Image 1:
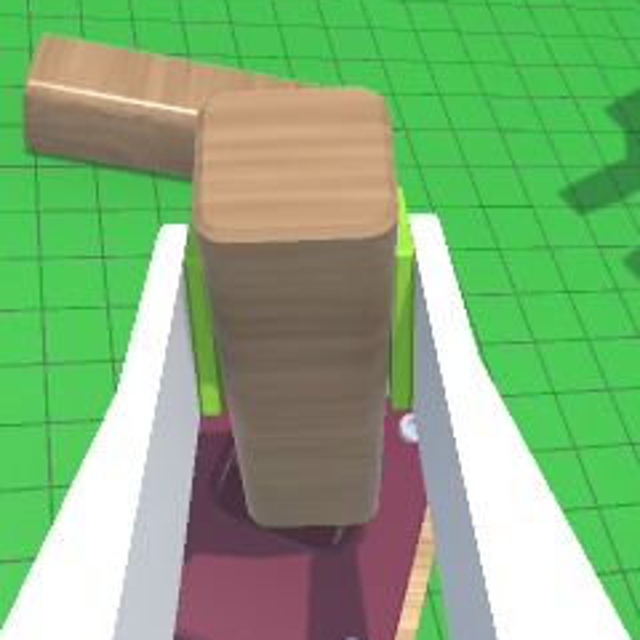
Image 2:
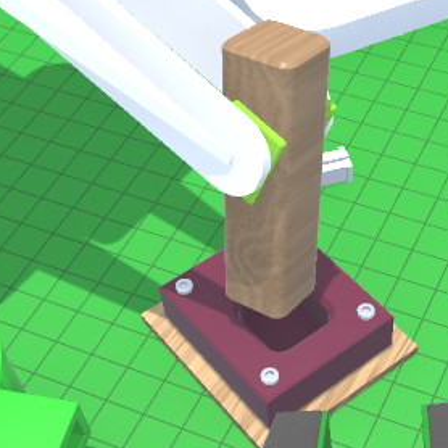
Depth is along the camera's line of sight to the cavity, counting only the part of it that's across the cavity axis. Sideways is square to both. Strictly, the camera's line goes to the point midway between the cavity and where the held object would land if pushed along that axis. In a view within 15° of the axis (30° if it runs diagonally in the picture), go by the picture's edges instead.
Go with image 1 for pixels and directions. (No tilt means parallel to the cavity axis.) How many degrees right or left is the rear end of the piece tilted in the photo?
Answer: 11.3° left.

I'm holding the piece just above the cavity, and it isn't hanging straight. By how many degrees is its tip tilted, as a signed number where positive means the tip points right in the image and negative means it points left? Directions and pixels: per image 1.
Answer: 11.3°

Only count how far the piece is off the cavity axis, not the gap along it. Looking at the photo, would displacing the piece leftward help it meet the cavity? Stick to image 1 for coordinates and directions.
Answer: Yes

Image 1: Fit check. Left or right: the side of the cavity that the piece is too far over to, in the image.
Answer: Right

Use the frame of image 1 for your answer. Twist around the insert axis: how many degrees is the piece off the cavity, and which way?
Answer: 18.4°, counterclockwise

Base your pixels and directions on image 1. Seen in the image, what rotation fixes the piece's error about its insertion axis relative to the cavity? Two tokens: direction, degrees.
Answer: clockwise 18.4

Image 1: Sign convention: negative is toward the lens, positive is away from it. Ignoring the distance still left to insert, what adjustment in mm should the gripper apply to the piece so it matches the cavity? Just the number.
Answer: 2

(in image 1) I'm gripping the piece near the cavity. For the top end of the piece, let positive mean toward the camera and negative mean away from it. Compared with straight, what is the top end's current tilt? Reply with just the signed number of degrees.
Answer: 8.2

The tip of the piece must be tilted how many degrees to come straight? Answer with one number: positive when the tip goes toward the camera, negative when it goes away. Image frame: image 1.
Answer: +8.2°
